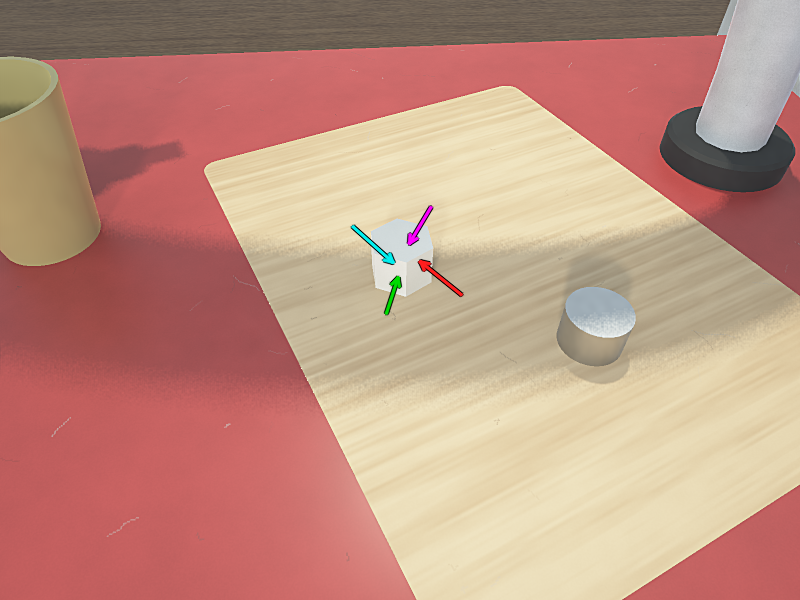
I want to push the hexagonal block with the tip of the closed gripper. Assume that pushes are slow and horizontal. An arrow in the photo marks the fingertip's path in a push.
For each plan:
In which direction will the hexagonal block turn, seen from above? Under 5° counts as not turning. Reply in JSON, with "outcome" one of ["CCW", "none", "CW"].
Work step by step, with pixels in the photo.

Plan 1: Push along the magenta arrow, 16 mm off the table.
Center of mass: (401, 257)
Path: (430, 207) to (409, 243)
Looking along the push, its line passes 1 mm left of the center of mass.
That leaves almost no lever to turn it.
Answer: {"outcome": "none"}
